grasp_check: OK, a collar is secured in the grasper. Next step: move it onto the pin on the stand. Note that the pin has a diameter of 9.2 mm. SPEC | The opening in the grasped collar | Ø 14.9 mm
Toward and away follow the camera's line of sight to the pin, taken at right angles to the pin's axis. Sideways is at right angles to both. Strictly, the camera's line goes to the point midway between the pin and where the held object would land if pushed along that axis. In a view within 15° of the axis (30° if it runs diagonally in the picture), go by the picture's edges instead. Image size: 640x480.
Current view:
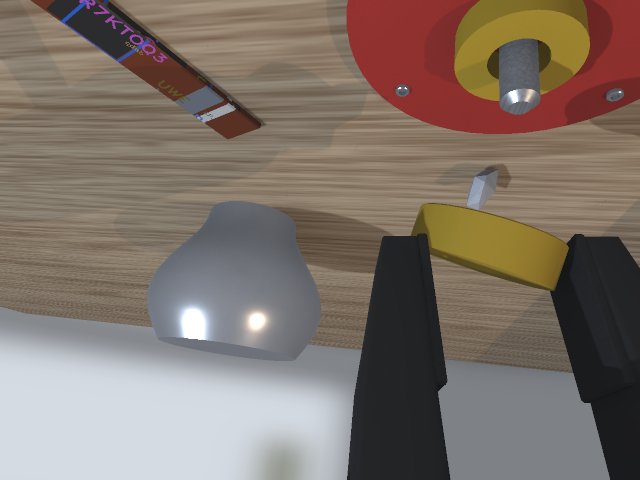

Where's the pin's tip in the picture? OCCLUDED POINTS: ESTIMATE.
(519, 108)
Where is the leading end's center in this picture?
(490, 226)
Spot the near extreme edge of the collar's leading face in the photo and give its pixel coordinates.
(481, 210)
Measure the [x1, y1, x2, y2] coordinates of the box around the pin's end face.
[508, 101, 531, 114]
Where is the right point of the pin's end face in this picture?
(531, 106)
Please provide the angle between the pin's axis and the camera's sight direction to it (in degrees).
53.2 deg
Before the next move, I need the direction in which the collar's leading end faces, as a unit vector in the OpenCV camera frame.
[0.32, -0.95, 0.01]
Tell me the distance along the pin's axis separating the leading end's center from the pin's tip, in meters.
0.032 m
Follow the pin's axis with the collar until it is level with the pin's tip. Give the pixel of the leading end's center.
(490, 104)
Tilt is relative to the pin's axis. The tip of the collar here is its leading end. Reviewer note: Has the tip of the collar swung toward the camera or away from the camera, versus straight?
The tip has swung 13.2° toward the camera.
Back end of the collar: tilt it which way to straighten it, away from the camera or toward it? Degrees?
Toward the camera, 13.2°
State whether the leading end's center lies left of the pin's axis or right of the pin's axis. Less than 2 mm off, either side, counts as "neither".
Left
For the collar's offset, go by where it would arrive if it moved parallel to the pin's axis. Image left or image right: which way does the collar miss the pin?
Image left
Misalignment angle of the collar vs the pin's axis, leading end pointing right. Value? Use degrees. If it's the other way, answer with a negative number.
17.9
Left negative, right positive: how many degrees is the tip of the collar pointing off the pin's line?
17.9°
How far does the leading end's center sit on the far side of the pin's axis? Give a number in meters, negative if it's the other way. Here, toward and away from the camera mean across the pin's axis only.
-0.003
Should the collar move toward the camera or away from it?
away
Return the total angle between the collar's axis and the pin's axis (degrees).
22.1 deg
